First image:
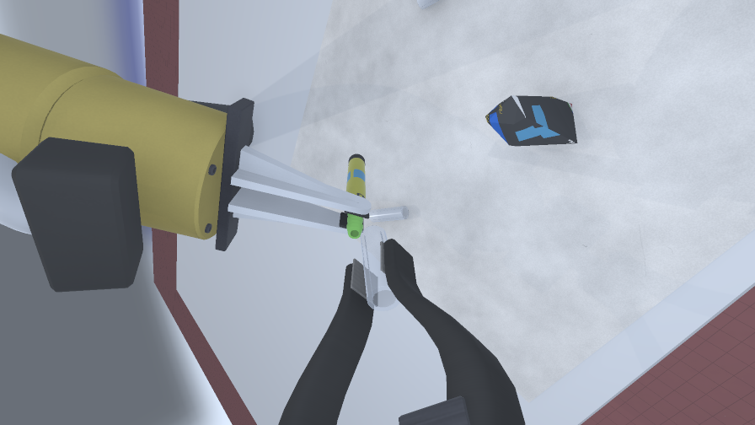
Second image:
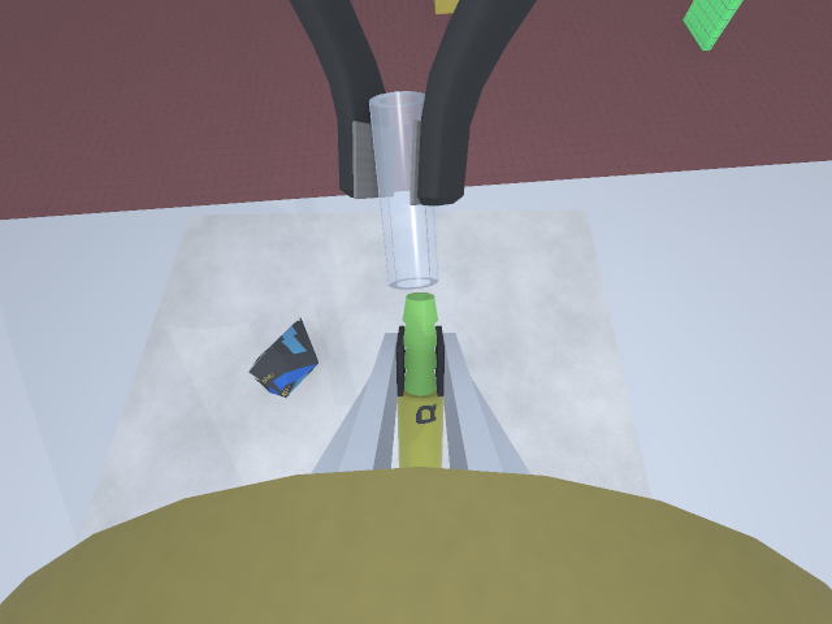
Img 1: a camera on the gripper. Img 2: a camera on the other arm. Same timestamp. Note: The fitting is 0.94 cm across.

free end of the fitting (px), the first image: x=354, y=233
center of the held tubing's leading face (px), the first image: x=373, y=236
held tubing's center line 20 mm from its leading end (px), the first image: x=377, y=259
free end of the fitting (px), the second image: x=420, y=296
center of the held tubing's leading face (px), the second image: x=413, y=283
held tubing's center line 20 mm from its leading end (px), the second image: x=407, y=209
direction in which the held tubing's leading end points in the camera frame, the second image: [0.08, 0.95, 0.30]
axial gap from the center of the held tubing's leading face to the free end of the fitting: 0.07 cm
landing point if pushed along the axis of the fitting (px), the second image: x=413, y=285
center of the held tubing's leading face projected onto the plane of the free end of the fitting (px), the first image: x=373, y=235
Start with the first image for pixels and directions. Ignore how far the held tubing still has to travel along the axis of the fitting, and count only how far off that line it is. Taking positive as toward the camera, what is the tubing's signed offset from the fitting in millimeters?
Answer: -1.6 mm
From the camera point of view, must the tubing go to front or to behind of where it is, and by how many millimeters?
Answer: To front, 1.6 mm
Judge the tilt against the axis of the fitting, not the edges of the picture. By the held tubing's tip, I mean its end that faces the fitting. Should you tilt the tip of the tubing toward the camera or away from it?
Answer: toward
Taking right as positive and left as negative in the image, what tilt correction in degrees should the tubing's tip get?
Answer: 4°
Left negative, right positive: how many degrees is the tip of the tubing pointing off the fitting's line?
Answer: -4°
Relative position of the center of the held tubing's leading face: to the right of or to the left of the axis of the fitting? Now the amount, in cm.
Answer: right, 1.01 cm
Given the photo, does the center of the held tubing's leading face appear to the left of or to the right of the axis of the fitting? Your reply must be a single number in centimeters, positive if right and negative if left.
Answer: 1.01
